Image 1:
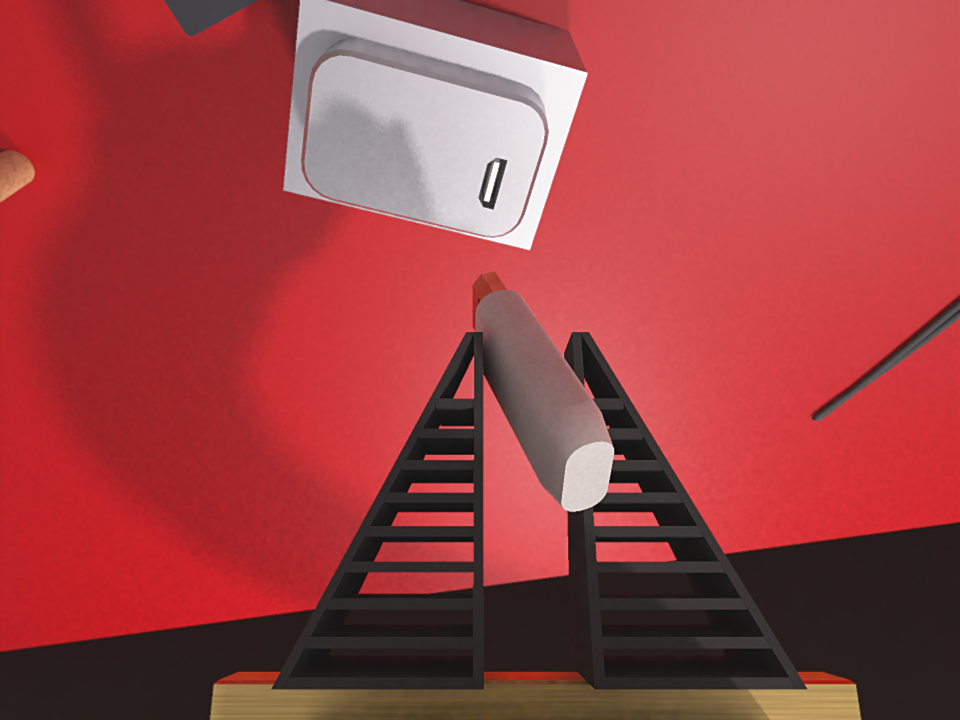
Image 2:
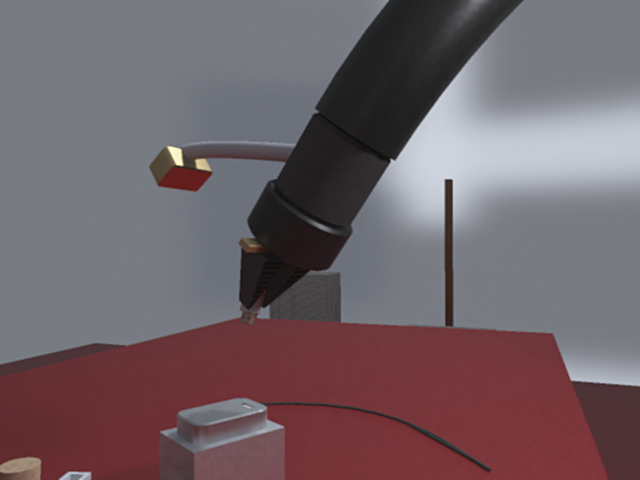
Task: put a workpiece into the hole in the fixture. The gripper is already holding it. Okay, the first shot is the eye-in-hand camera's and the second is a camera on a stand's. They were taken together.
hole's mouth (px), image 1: x=491, y=183
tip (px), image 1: x=483, y=303
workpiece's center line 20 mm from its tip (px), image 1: x=519, y=364
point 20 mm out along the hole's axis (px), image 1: x=490, y=213
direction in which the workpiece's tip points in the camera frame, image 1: [-0.31, -0.59, 0.75]
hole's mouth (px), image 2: x=247, y=405
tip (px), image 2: x=246, y=323
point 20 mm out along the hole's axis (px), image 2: x=247, y=380
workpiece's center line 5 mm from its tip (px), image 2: x=247, y=317
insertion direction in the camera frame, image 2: [0.00, 1.00, -0.01]
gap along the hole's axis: 64 mm
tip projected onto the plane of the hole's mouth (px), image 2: x=246, y=406
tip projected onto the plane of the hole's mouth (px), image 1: x=487, y=182
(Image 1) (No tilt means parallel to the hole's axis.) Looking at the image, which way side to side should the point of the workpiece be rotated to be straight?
Right
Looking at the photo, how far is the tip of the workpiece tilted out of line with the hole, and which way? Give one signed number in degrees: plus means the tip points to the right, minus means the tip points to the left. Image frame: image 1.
-19°
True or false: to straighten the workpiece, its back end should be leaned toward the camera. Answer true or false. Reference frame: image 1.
true
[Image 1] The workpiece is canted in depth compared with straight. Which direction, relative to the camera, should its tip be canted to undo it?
Away from the camera
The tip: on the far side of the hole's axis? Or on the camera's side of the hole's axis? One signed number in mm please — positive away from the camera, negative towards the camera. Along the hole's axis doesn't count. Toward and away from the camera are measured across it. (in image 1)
0
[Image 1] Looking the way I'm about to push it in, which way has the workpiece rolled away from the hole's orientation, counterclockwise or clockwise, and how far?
Counterclockwise, 14°.
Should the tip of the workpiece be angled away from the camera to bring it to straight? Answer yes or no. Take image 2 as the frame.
yes
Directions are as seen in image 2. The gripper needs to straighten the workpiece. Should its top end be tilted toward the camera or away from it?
toward
